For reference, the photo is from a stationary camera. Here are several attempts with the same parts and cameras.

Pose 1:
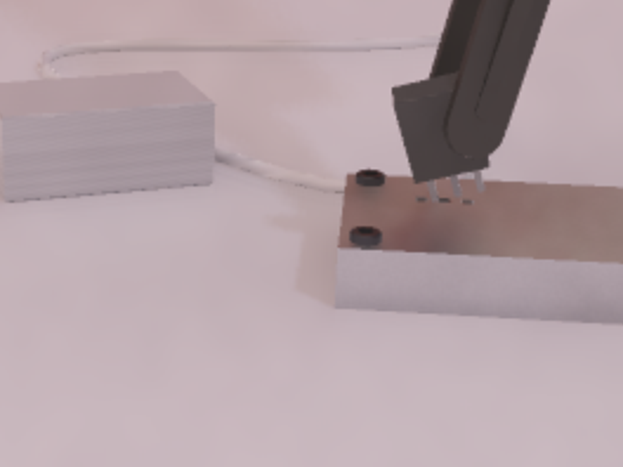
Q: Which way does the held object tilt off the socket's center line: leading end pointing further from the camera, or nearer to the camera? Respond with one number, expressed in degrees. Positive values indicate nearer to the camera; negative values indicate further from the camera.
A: -22

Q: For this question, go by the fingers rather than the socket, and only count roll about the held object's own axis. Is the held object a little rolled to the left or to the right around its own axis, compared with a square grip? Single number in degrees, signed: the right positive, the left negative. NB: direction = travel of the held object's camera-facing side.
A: -24

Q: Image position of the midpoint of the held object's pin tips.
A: (458, 194)

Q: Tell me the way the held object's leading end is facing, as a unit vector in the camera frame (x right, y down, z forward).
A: [0.29, 0.63, 0.72]

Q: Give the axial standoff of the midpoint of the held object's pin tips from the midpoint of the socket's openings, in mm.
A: 2.1 mm

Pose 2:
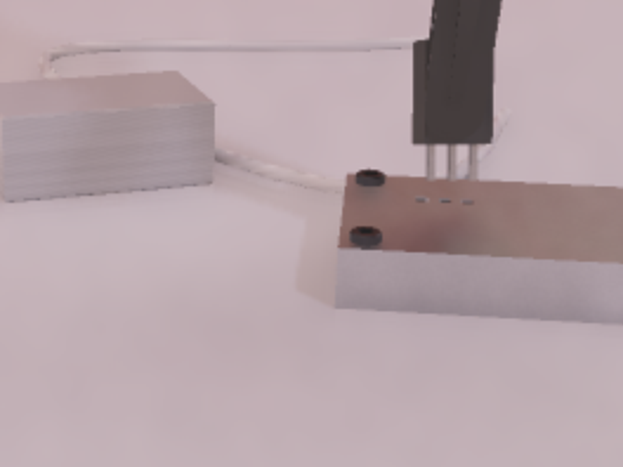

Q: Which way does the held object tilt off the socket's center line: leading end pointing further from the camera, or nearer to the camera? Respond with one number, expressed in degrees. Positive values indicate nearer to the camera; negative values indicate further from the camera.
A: 17

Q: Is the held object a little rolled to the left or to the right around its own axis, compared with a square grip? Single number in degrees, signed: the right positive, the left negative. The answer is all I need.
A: 26

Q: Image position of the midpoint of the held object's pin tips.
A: (451, 180)

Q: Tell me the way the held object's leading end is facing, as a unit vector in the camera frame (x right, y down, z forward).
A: [0.01, 0.98, 0.19]

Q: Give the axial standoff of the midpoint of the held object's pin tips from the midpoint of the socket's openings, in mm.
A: 5.3 mm

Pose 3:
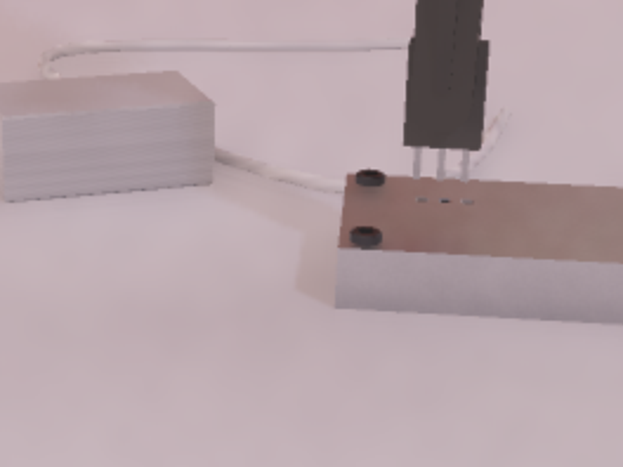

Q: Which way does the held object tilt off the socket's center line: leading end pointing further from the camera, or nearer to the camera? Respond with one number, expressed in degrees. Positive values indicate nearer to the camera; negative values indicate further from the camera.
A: 0

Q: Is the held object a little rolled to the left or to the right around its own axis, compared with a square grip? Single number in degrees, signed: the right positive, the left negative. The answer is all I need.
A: 0

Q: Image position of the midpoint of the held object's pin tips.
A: (440, 179)

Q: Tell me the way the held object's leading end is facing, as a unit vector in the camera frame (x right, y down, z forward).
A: [0.00, 0.88, 0.48]

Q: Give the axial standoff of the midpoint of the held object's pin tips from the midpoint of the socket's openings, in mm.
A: 7.5 mm

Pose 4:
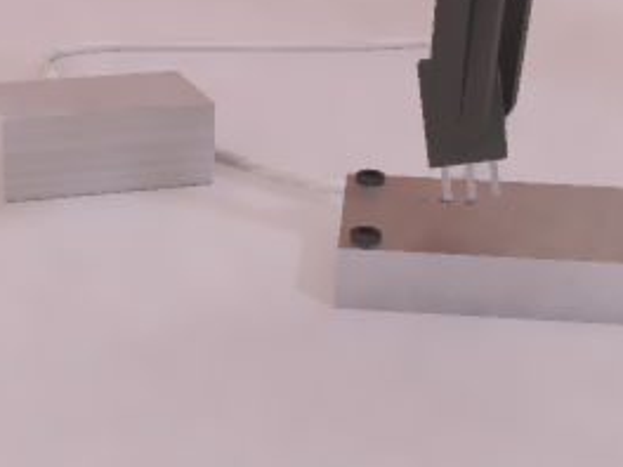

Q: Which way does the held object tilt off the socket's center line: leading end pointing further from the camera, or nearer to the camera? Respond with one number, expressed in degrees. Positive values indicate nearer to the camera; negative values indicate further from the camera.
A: 7

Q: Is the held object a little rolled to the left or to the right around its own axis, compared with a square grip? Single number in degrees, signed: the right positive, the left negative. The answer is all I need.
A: 24

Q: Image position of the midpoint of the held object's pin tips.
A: (472, 197)

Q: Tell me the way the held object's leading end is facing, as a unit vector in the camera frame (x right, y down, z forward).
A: [0.16, 0.93, 0.34]

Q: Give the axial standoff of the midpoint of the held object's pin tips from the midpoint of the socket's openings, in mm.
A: 5.6 mm
